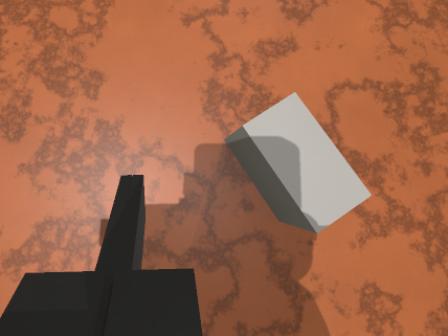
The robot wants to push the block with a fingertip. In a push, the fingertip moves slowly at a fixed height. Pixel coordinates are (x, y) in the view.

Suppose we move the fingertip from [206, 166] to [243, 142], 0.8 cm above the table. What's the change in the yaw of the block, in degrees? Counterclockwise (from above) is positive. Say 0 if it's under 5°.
-17

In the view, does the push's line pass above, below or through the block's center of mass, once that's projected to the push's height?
Above it

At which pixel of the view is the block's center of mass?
[286, 163]
